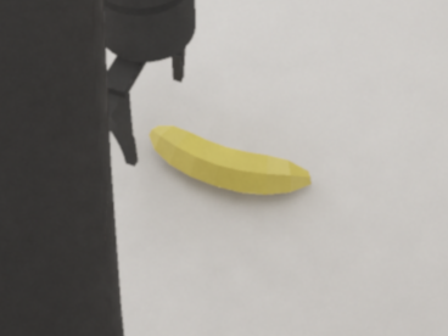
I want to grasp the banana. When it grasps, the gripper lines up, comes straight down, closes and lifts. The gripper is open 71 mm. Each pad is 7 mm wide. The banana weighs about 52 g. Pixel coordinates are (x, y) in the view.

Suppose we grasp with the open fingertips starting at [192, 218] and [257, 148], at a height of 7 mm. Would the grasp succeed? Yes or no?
Yes
